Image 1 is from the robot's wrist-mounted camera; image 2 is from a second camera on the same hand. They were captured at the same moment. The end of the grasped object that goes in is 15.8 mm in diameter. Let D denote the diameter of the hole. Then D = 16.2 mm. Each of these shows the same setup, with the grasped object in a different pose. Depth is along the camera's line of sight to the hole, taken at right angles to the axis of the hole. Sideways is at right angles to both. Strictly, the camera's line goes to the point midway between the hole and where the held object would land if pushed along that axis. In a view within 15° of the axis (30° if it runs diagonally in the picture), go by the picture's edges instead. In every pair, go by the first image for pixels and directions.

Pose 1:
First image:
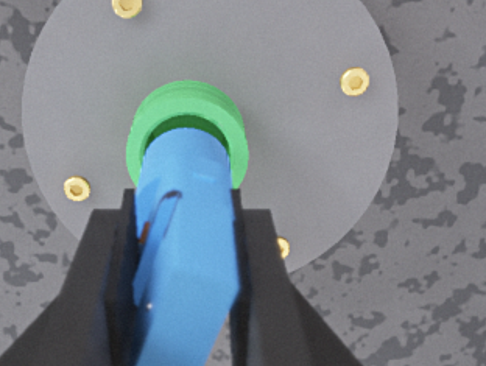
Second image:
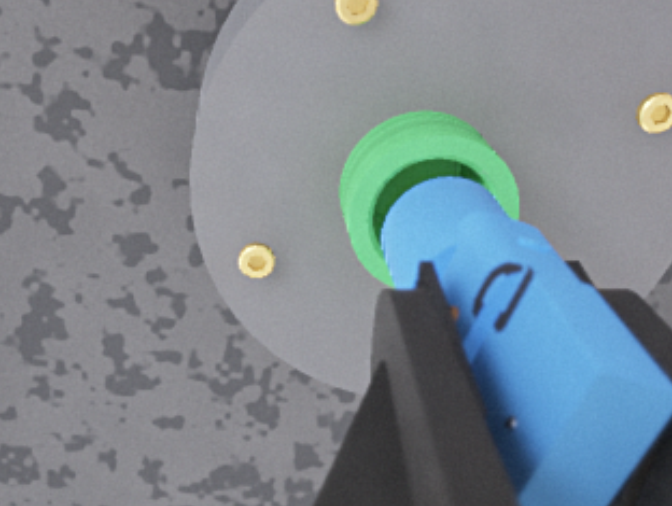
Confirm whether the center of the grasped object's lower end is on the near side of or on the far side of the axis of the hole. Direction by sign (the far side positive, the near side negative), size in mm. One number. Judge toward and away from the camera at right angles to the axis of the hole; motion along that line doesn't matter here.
0.0
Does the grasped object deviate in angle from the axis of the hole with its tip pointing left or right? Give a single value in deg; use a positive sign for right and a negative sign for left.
0
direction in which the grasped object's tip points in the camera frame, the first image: [0.00, -0.47, 0.88]

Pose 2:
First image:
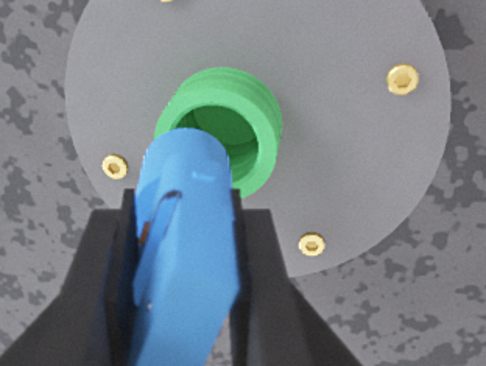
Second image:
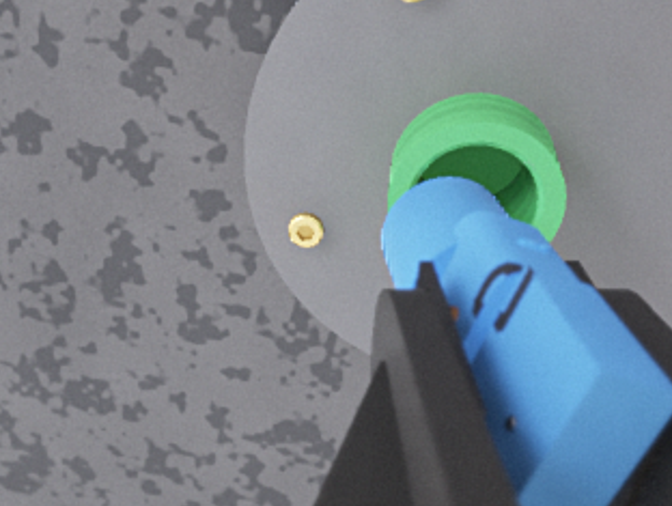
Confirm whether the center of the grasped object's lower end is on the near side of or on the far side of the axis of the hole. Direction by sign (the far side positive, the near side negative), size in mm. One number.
3.7
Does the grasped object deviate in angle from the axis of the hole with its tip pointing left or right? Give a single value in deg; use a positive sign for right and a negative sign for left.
-9
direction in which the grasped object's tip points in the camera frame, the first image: [0.00, -0.47, 0.88]

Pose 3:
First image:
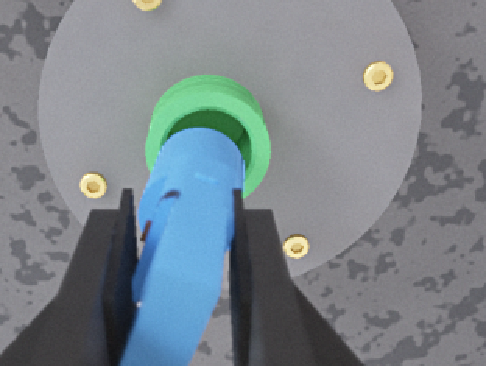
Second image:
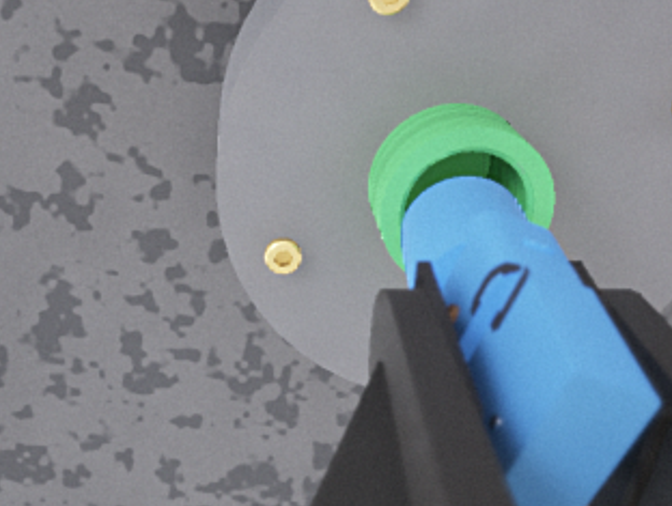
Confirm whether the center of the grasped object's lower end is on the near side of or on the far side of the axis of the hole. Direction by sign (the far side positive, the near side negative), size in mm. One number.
1.4
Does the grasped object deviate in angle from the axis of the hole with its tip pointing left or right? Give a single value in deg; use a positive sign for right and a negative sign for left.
5
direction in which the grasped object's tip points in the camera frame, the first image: [0.09, -0.48, 0.87]

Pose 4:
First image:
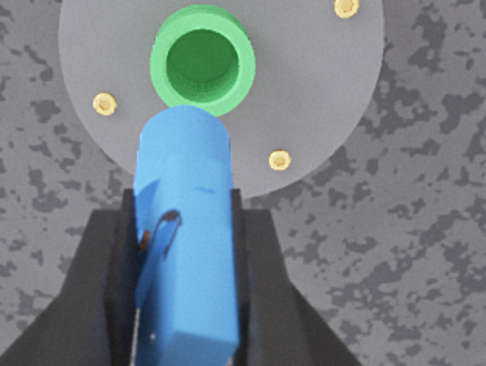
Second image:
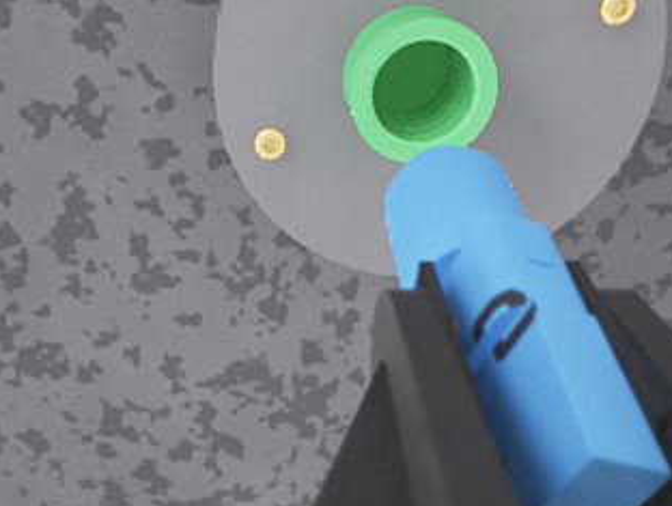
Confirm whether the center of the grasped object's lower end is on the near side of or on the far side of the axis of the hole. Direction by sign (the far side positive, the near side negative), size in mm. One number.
4.5
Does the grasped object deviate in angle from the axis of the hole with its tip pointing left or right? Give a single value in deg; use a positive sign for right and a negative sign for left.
-1
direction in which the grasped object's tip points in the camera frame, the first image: [-0.01, -0.66, 0.75]

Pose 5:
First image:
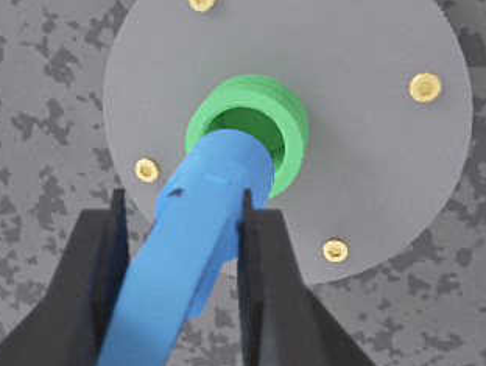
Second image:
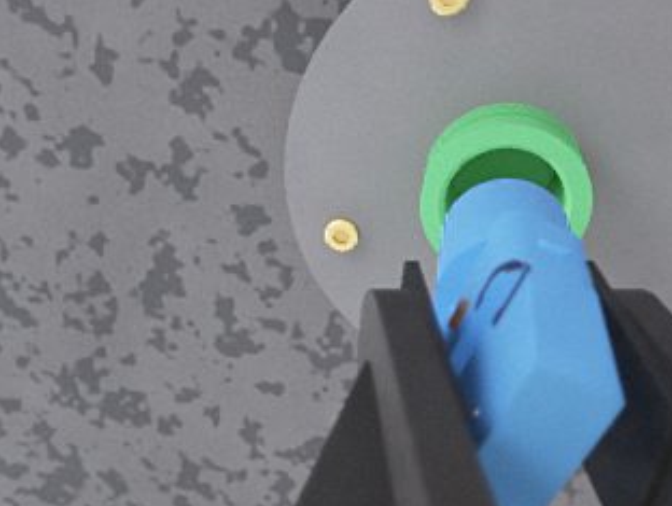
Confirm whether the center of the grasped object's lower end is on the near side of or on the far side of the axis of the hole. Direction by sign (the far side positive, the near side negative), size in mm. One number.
0.1
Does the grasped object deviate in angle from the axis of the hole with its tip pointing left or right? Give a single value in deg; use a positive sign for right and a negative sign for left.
0
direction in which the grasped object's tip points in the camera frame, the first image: [0.25, -0.46, 0.85]
